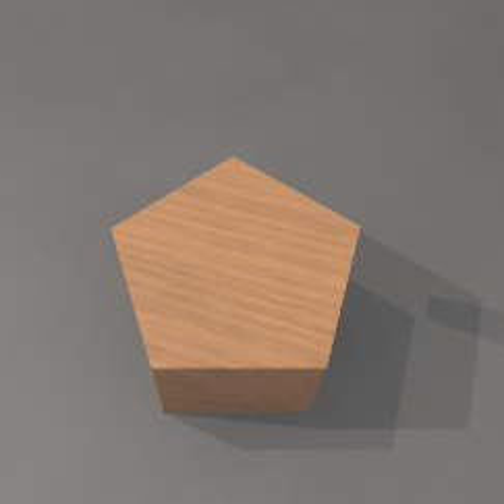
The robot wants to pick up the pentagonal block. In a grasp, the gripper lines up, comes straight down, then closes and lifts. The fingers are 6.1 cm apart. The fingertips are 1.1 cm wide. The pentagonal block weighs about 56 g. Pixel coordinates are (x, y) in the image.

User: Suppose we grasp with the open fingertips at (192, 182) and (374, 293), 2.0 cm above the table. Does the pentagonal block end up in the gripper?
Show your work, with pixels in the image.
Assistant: Way in: clear.
The fingers overlap it by 1.6 cm from their tips.
Width at the pads: 4.4 cm
Once gripped, the pads press on it about 20° from head-on.
Weight: about 56 g
Center of mass: (234, 295), 2.4 cm horizontally from the middle of where it's gripped
The pads can hold that.
Answer: Yes.
